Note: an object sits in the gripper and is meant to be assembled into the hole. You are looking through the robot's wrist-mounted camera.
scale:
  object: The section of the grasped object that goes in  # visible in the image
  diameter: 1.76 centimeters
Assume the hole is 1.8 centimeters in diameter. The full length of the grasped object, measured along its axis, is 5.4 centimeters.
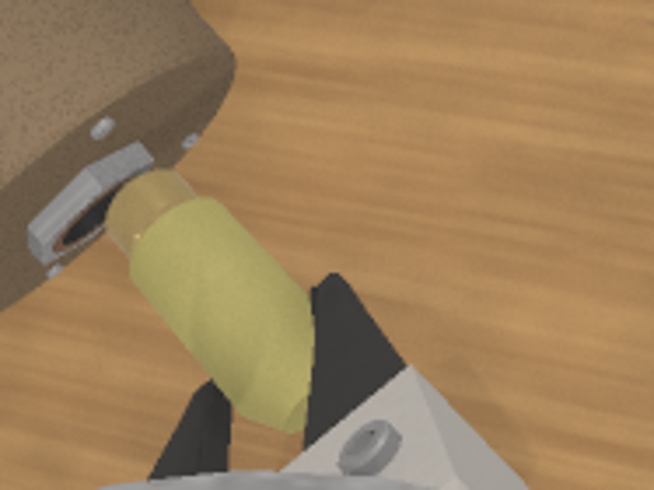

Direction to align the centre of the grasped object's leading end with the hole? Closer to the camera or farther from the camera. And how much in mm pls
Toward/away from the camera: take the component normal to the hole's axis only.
Unclear from this view: probably between 1.0 mm closer and 13.0 mm farther. A closer look or another angle would help.
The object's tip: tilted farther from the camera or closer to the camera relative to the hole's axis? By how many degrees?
Farther, 24 deg
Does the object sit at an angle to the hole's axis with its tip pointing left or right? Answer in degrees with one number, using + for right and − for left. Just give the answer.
1
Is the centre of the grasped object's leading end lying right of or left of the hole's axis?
Right
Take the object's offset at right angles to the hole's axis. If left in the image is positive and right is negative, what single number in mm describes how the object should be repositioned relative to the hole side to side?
+7.8 mm
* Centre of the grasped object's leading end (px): (137, 197)
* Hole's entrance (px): (98, 214)
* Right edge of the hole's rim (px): (133, 183)
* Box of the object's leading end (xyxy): [110, 171, 164, 221]
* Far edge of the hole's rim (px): (104, 220)
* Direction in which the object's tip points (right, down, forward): [-0.58, -0.65, 0.49]
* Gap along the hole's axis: 2.7 mm
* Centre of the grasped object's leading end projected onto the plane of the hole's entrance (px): (128, 186)
